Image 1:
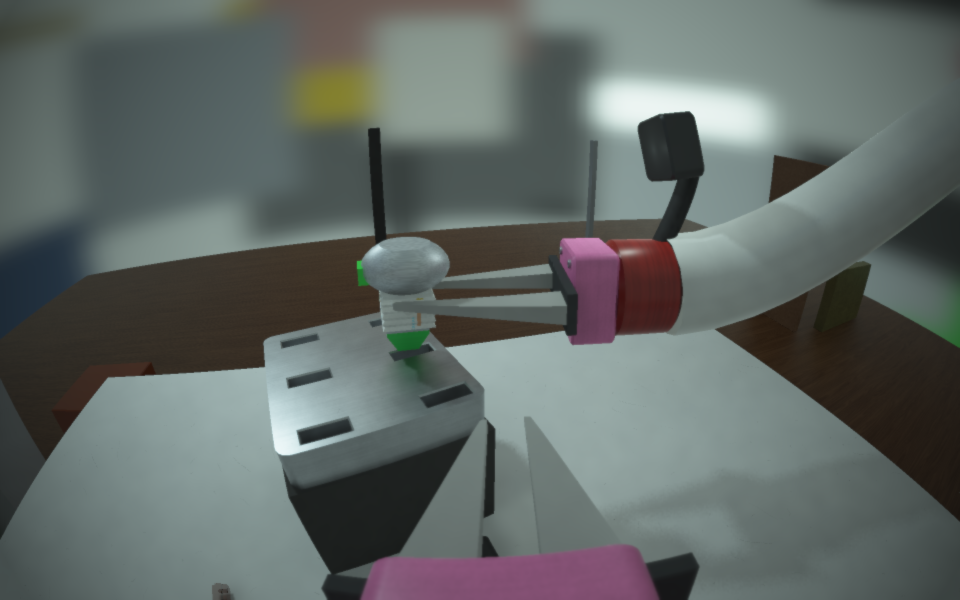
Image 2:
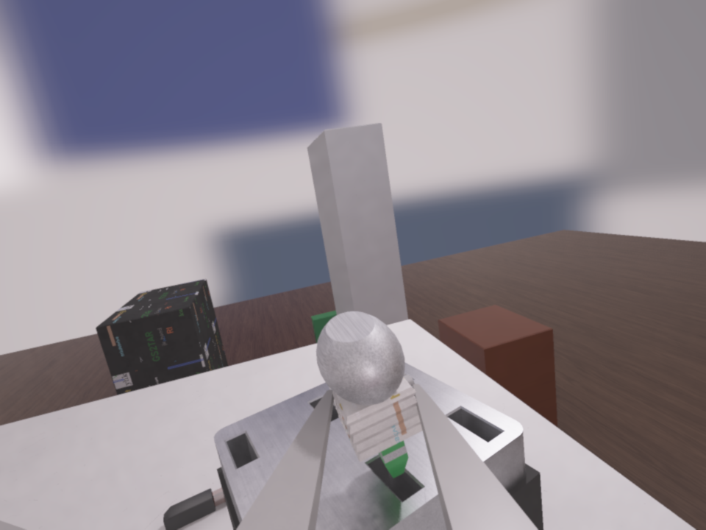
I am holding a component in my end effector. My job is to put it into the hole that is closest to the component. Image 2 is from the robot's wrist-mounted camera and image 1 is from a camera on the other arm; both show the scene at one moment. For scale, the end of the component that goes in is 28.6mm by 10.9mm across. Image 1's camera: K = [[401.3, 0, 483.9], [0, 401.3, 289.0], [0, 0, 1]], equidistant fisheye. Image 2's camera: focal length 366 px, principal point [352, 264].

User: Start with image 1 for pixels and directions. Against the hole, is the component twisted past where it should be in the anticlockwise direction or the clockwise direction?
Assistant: clockwise
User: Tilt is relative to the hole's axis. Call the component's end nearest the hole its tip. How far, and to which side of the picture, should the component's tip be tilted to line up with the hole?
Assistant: 3° to the right
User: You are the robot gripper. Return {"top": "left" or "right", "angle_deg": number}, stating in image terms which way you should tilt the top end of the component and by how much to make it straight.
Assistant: {"top": "left", "angle_deg": 3}
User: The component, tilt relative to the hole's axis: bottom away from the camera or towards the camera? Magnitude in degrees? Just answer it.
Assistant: away, 7°
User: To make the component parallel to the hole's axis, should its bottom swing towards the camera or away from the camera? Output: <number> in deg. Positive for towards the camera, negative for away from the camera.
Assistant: +7
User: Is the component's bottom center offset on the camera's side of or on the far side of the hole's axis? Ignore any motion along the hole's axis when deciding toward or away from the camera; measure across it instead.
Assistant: far side
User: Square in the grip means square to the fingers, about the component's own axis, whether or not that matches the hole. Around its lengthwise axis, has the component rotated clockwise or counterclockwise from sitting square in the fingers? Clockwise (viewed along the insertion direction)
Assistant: counterclockwise
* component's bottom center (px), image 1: [408, 347]
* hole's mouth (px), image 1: [412, 351]
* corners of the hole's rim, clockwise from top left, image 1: [389, 352], [428, 342], [434, 349], [395, 360]
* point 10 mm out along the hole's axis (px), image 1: [410, 338]
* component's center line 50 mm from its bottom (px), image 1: [405, 284]
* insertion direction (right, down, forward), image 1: [0.01, 0.92, 0.38]
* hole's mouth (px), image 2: [393, 474]
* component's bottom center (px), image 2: [392, 464]
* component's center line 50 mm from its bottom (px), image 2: [366, 380]
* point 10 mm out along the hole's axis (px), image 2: [390, 456]
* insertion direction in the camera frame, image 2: [0.16, 0.97, 0.21]
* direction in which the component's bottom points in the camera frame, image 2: [0.27, 0.92, 0.28]
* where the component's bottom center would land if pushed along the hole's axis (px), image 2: [393, 469]
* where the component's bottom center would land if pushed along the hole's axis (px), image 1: [408, 350]
